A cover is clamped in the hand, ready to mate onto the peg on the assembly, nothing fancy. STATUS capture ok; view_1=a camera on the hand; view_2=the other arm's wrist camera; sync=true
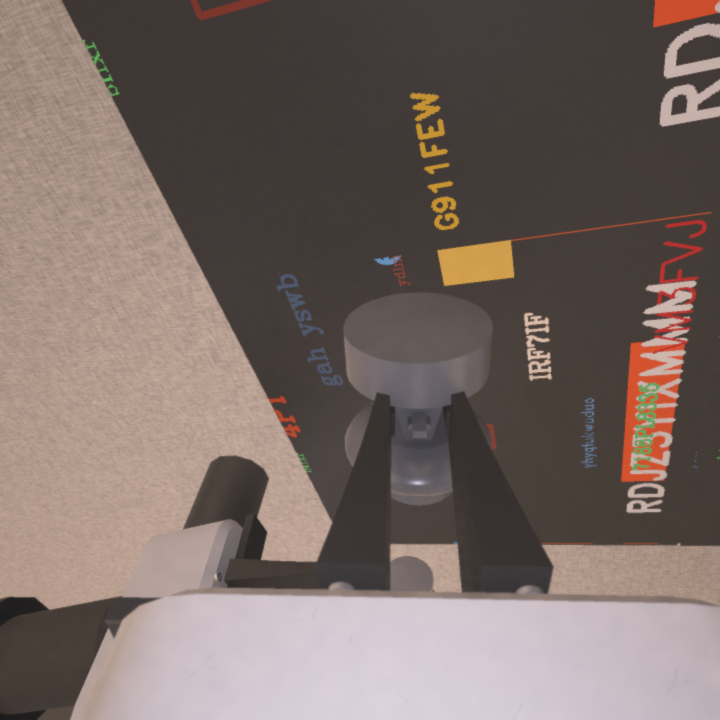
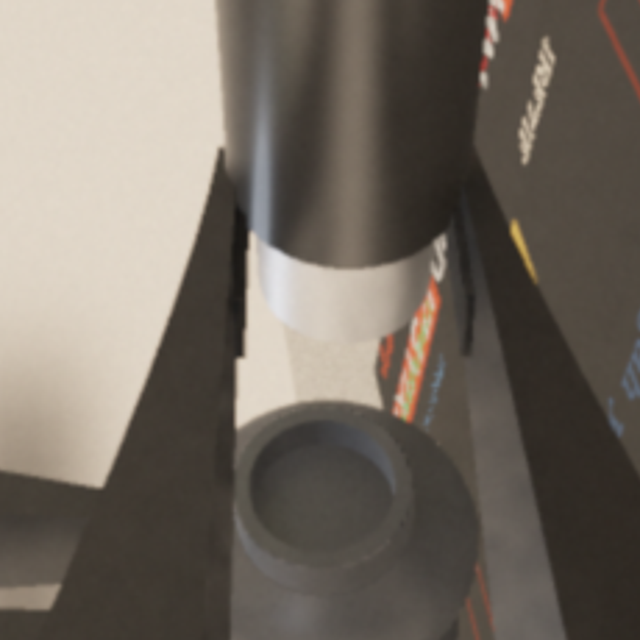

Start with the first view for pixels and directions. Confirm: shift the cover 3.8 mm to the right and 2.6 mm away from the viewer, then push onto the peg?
No. That move goes the wrong way. Swing the cover's back end 3 degrees toward the viewer, pivoting on its leading end. Shift the cover 3.8 mm to the left and 2.6 mm away from the viewer. Then slide it straight on.
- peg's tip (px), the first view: (408,577)
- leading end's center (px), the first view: (417,476)
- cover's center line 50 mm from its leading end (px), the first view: (417,364)
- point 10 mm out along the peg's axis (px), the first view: (408,563)
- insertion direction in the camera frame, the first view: [0.05, 0.82, 0.57]
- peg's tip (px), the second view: (344,269)
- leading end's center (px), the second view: (321,484)
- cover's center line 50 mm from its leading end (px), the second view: (333,609)
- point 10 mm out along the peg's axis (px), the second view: (343,311)
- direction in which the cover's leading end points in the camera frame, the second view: [-0.10, -0.64, -0.76]
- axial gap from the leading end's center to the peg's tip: 67.5 mm
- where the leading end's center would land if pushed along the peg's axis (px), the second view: (323,246)
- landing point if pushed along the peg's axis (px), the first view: (416,582)
